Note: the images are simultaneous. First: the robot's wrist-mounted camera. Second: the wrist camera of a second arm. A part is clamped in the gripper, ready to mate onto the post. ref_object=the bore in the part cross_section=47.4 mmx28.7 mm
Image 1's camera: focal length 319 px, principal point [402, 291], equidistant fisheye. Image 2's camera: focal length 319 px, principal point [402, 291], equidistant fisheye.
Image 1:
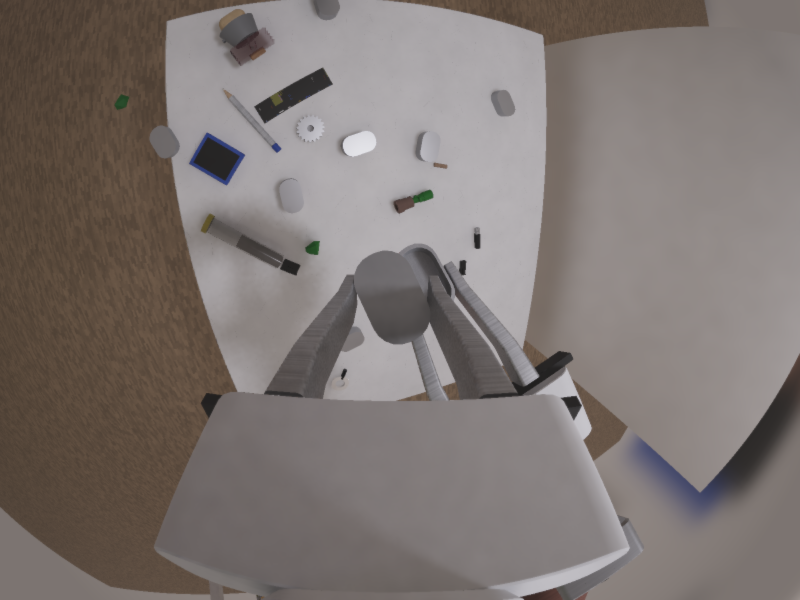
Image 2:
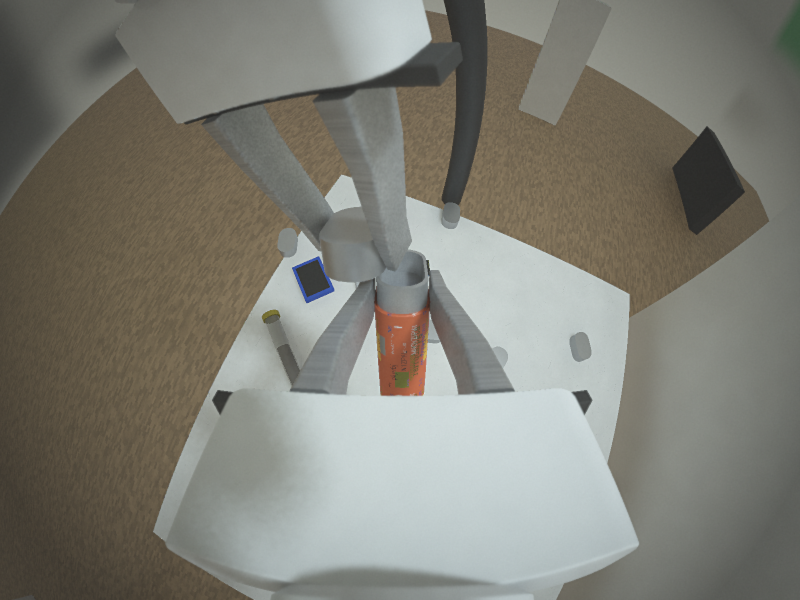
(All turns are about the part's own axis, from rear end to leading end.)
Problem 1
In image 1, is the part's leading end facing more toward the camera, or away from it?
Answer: away
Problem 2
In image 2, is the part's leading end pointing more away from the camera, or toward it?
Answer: away
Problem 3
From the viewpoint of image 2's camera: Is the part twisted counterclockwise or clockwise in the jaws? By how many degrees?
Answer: counterclockwise, 25 deg
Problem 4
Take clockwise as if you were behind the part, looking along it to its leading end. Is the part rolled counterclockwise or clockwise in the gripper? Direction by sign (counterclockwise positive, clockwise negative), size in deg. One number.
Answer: 25
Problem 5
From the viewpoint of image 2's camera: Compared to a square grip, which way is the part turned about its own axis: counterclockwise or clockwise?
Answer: counterclockwise
